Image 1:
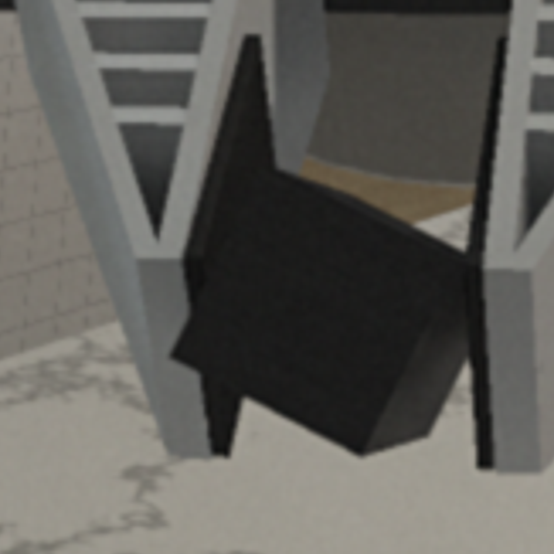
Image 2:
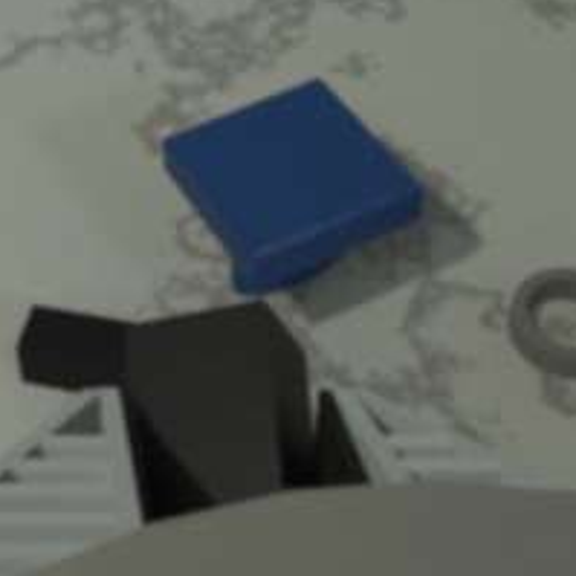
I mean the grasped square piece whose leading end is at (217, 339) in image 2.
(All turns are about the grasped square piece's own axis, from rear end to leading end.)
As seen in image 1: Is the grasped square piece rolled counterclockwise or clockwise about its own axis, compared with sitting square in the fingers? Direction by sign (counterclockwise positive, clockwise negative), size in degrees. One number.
-25
